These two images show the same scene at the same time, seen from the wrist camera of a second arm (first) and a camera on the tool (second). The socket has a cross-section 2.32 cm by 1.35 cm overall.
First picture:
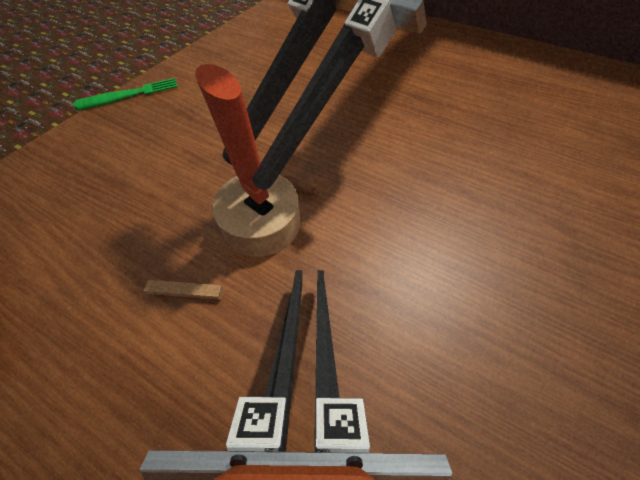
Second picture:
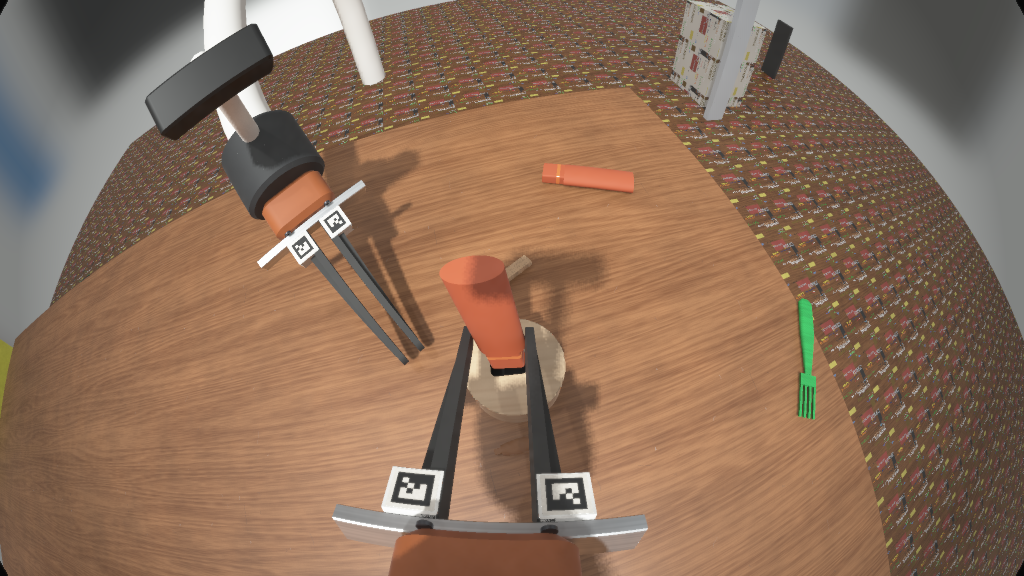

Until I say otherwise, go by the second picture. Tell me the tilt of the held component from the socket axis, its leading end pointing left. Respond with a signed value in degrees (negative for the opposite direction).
-5
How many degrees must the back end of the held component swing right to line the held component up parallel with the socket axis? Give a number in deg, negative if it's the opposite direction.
5
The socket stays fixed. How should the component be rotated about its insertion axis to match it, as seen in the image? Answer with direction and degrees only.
counterclockwise 7 degrees
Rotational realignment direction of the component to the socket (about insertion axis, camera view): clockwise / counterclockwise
counterclockwise
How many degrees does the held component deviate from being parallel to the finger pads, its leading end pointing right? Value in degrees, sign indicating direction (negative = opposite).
10
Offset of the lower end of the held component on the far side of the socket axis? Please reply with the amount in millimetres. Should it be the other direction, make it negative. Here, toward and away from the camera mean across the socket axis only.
-1.0
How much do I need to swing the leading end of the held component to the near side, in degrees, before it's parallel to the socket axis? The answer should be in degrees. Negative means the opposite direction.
-6
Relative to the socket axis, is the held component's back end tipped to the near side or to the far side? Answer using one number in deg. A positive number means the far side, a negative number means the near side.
6
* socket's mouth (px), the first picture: (258, 203)
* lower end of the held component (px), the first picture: (256, 192)
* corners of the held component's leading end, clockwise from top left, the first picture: (242, 188), (253, 180), (269, 196), (259, 204)
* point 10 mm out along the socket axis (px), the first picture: (256, 195)
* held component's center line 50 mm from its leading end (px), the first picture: (239, 144)
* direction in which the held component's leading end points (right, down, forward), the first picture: [-0.02, 0.39, 0.92]
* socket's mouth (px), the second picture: (508, 365)
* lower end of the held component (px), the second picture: (508, 360)
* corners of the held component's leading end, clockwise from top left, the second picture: (493, 353), (524, 352), (524, 367), (492, 368)
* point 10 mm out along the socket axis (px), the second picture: (507, 360)
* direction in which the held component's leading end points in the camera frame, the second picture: [0.16, 0.57, 0.80]
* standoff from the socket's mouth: 12.0 mm
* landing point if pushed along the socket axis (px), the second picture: (509, 366)
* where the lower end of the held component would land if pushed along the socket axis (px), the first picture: (258, 202)
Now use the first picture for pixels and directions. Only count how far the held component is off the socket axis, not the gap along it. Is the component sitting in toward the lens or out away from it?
out
